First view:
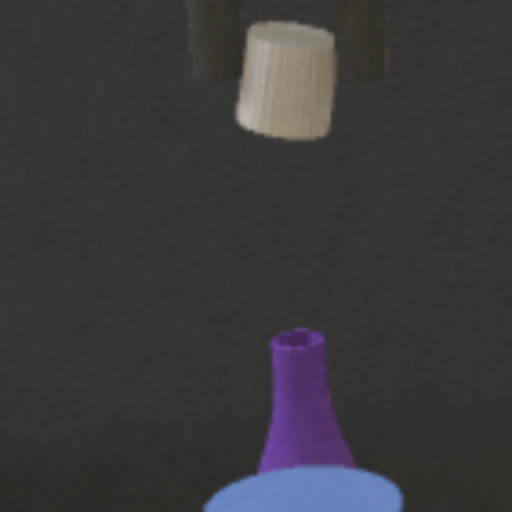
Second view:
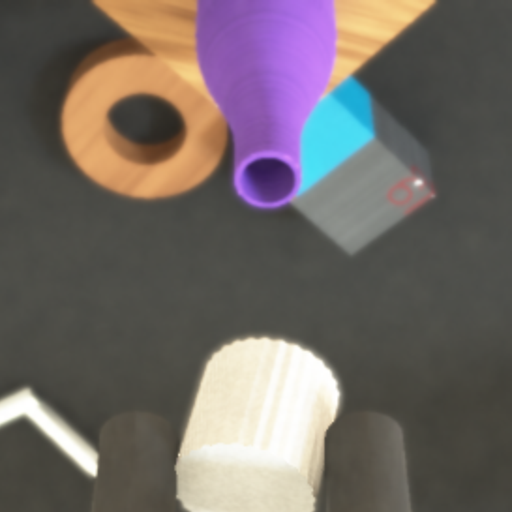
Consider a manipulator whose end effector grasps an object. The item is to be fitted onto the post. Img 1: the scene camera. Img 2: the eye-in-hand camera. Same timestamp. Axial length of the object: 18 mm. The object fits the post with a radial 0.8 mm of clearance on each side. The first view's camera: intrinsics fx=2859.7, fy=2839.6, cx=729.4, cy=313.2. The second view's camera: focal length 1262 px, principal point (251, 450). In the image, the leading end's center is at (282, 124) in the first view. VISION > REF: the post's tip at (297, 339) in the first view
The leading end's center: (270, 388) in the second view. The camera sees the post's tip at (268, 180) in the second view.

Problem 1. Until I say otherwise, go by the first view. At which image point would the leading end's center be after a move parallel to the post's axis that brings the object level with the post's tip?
(298, 338)
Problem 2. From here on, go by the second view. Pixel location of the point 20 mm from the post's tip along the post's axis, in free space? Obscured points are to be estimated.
(269, 262)
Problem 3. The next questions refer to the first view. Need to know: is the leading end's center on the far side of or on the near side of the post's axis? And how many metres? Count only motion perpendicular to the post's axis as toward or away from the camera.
0.000 m
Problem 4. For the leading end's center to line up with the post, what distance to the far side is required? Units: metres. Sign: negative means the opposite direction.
0.000
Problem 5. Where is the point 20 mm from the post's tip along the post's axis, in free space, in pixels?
(290, 246)
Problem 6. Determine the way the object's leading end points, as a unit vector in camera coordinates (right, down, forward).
[-0.18, 0.92, 0.34]
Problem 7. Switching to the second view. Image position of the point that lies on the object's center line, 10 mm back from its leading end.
(256, 443)
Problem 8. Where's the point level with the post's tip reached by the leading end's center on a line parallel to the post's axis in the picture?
(267, 183)
